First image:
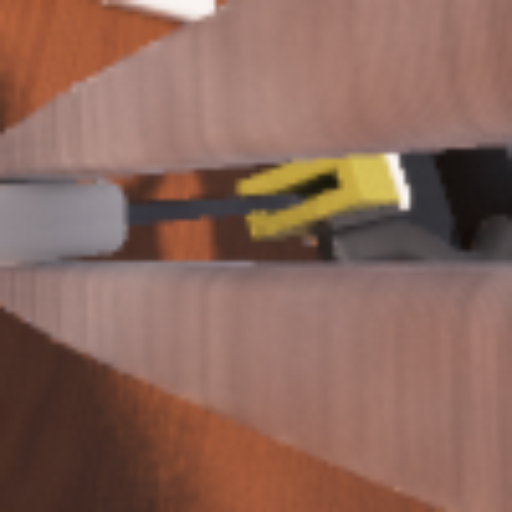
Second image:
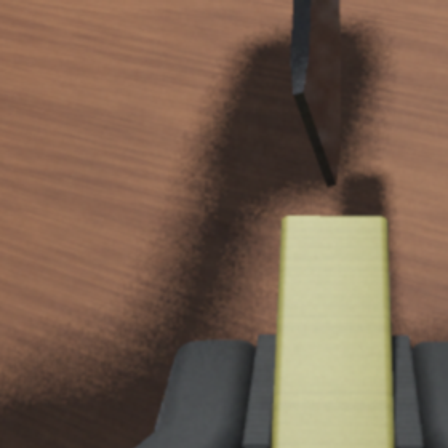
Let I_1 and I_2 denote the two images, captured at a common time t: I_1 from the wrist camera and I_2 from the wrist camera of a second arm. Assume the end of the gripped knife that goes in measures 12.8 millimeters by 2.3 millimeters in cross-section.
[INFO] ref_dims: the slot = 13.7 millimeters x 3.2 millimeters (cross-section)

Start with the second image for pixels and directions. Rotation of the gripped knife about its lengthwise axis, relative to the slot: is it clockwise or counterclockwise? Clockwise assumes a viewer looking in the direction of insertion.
clockwise
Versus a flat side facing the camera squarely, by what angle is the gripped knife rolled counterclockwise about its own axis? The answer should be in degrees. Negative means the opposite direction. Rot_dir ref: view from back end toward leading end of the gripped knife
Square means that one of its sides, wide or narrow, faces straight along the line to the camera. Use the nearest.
-18
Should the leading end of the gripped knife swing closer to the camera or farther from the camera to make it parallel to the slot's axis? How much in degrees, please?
farther, 7°
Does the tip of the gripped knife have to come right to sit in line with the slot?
yes
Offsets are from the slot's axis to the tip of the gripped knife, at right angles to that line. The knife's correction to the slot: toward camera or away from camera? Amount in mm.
Away from camera, 0.8 mm.
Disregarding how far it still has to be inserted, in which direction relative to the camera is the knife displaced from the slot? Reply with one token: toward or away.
toward
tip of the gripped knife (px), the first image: x=266, y=201
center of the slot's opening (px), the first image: x=298, y=191
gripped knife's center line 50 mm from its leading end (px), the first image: x=79, y=217
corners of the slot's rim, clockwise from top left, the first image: x=259, y=196, x=332, y=169, x=338, y=187, x=265, y=213
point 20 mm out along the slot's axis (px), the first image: x=260, y=189
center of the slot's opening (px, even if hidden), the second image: x=334, y=290
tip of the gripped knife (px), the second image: x=315, y=141
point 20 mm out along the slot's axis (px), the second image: x=335, y=157
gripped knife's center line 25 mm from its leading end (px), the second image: x=317, y=30
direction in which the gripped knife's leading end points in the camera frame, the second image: [-0.01, 0.71, -0.70]
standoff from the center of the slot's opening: 21.8 mm
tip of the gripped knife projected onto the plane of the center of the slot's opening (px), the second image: x=312, y=284
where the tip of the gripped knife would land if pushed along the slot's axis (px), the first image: x=307, y=202
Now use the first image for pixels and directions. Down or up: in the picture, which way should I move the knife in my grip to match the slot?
up
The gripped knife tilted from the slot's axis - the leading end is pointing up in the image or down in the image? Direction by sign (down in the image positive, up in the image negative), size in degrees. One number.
-3
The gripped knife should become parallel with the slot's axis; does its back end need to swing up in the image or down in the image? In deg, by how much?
up, 3°
